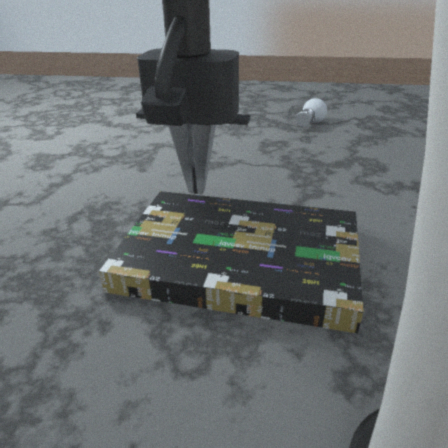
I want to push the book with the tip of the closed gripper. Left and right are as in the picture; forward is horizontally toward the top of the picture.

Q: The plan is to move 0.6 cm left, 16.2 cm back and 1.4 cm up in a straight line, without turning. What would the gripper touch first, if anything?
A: The book
